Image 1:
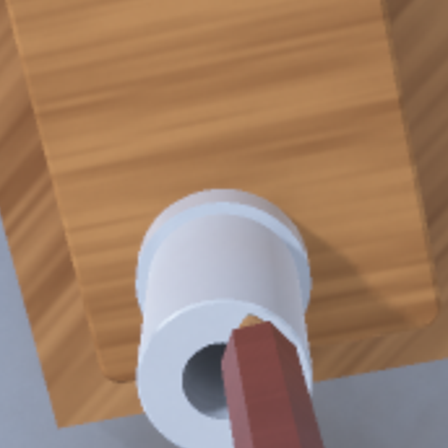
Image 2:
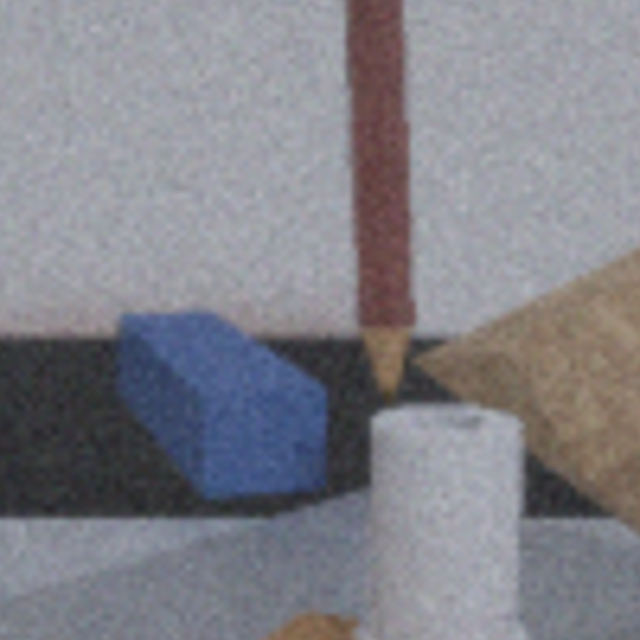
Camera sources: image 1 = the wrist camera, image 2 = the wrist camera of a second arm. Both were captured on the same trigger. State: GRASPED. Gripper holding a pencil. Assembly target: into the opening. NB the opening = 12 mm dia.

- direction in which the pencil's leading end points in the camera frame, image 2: [0.04, 0.98, 0.21]
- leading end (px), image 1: (250, 316)
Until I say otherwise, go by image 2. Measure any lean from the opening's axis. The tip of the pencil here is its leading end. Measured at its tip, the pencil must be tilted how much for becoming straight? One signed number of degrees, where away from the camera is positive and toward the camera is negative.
+2°
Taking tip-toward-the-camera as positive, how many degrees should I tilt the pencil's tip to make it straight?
-2 degrees
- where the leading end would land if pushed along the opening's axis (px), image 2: (388, 432)
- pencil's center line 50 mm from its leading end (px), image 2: (376, 82)
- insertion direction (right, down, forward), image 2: [-0.01, 0.97, 0.25]
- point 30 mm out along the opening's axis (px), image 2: (451, 237)
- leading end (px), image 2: (388, 404)
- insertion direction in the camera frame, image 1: [0.06, -0.29, 0.96]
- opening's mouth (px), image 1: (224, 381)
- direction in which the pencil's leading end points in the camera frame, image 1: [0.00, -0.29, 0.96]
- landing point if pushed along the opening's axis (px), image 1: (249, 303)
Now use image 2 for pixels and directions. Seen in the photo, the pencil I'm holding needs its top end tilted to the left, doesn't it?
No
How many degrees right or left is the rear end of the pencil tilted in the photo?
3° left.
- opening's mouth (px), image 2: (447, 421)
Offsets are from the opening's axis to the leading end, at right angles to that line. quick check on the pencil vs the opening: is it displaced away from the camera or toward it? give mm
toward the camera, 8 mm
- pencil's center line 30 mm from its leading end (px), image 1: (272, 418)
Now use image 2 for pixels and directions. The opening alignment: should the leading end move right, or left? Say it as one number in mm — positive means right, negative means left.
9
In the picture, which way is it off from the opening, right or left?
left
